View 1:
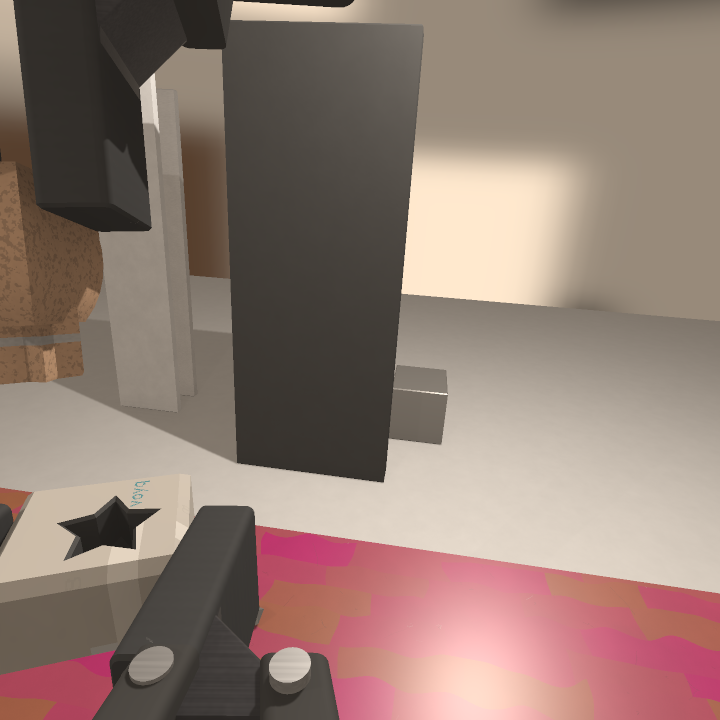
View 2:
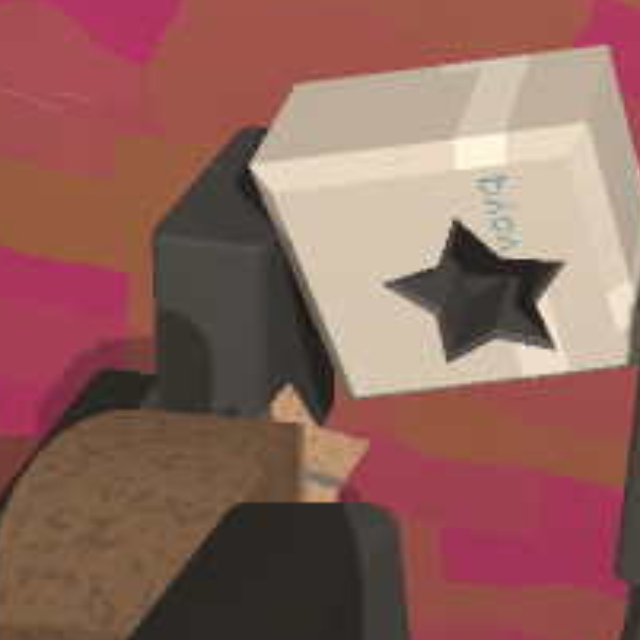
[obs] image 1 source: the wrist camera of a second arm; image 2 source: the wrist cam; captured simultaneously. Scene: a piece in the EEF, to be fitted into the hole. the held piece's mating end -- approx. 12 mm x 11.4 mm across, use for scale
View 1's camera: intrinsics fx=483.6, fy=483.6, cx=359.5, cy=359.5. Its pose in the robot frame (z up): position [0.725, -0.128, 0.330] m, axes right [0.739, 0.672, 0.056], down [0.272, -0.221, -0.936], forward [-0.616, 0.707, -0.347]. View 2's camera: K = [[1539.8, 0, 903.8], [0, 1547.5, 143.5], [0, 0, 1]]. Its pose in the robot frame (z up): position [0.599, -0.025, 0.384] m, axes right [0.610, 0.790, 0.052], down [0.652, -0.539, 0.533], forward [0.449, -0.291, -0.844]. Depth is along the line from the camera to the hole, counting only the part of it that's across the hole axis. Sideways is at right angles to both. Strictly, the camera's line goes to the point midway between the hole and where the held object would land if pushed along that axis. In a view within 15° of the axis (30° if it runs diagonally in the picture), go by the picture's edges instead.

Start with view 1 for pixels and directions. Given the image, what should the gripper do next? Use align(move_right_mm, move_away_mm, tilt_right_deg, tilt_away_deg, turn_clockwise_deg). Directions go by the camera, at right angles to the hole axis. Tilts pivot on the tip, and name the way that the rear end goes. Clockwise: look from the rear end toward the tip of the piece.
align(5.6, -8.2, -4, -14, -13)
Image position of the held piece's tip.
(40, 378)
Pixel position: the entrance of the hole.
(107, 525)
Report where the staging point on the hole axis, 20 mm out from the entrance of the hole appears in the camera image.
(90, 424)
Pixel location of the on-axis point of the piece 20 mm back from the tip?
(26, 254)
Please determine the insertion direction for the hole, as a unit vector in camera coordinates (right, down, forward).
[-0.04, 0.94, 0.35]
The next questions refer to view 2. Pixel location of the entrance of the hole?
(481, 296)
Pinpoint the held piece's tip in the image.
(292, 456)
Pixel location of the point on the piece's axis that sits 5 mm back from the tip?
(266, 490)
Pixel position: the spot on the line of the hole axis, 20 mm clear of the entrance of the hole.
(433, 450)
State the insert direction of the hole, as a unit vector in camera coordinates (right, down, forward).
[-0.04, -0.53, 0.84]
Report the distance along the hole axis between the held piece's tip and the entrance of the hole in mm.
25.9 mm
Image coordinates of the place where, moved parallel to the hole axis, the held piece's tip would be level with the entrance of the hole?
(378, 251)
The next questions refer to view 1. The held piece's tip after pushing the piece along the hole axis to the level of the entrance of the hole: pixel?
(67, 509)
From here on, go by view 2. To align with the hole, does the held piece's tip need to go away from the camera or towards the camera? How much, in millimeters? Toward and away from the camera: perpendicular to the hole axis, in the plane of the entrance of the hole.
1.4 mm away
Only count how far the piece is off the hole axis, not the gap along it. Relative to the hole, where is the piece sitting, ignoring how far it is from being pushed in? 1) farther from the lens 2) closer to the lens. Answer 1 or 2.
2
